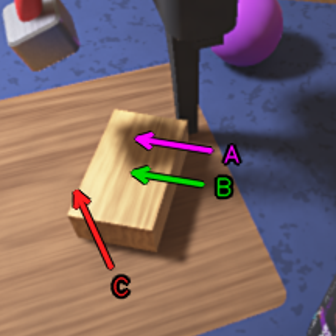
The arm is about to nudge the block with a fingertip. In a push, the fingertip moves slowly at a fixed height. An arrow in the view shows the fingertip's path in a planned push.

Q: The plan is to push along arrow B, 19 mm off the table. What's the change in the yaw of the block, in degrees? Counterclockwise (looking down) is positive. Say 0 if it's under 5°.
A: 0

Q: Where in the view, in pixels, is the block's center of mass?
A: [134, 177]

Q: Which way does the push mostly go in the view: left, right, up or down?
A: left

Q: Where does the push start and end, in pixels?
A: From [201, 184] to [134, 173]
